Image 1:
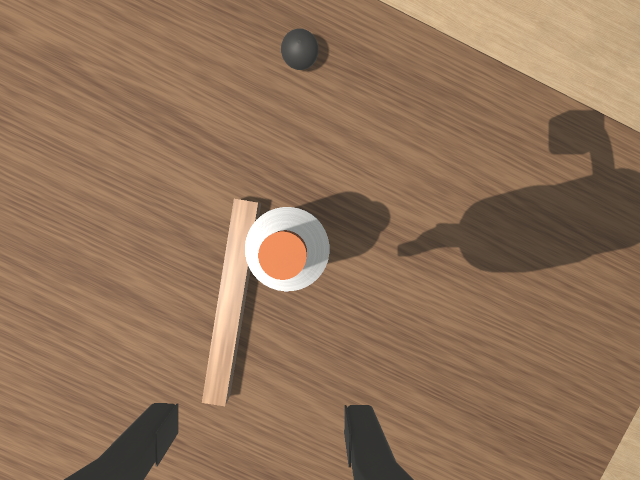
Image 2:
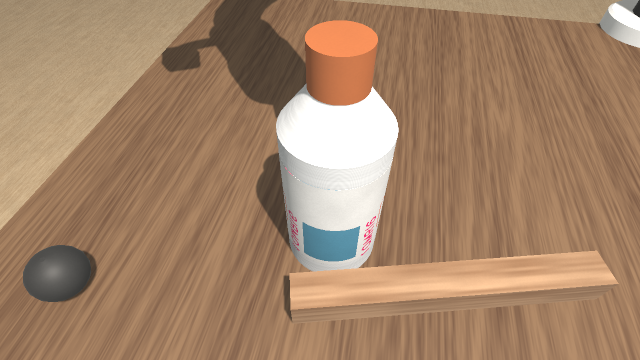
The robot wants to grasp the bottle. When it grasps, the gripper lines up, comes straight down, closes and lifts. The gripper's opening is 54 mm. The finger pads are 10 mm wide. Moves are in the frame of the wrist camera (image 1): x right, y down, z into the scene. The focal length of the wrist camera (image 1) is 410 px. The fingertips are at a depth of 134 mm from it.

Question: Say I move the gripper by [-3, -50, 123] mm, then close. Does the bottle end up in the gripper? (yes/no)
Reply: yes
